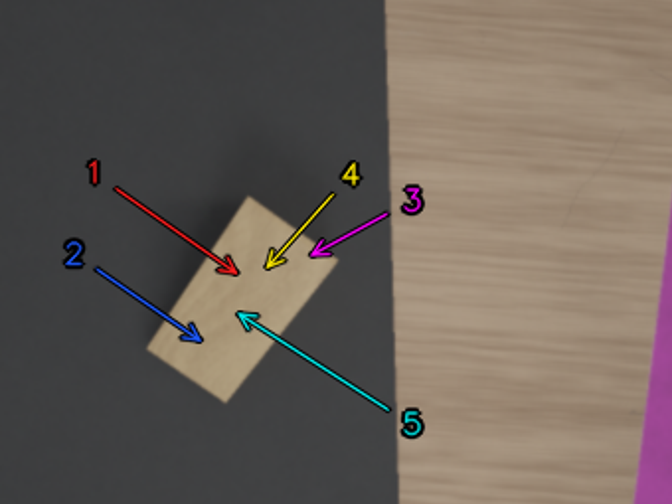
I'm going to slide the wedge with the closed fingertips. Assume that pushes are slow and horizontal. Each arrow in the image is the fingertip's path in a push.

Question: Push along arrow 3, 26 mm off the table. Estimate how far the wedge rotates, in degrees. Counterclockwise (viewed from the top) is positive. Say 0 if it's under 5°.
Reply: 0

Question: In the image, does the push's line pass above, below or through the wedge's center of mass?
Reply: Through it

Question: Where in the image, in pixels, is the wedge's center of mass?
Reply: (251, 284)

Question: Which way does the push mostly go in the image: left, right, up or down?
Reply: left
